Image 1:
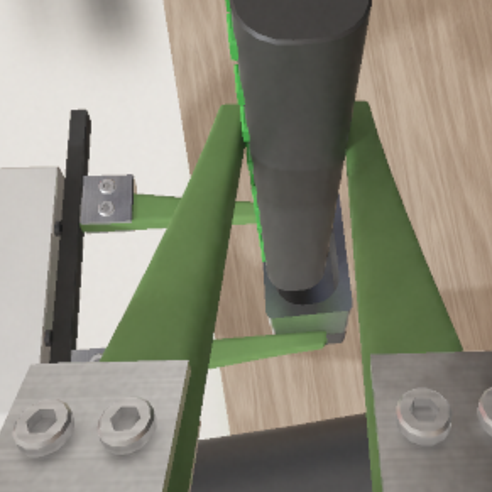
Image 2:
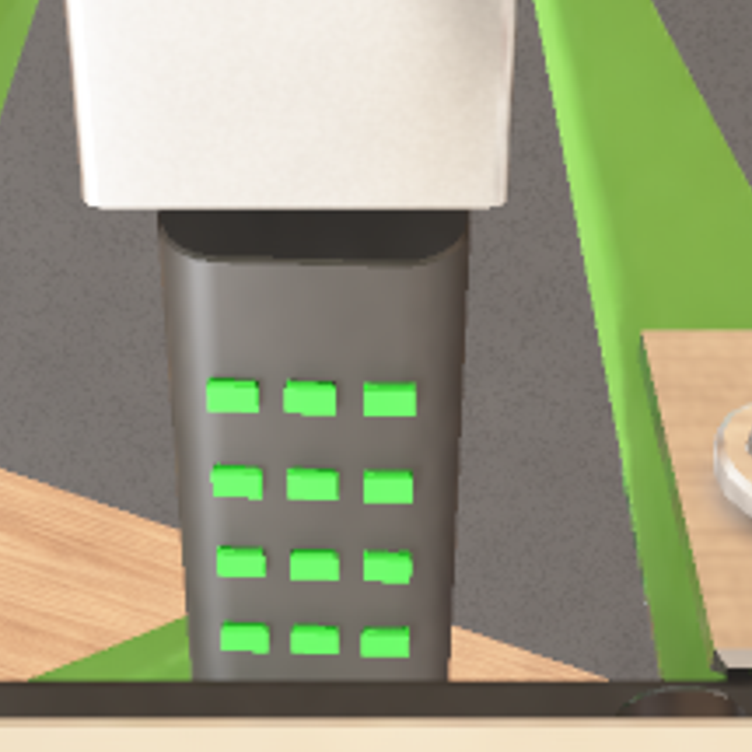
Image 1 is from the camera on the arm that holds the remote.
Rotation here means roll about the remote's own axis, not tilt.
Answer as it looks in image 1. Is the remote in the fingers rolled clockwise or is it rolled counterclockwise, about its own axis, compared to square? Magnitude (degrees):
counterclockwise, 6°
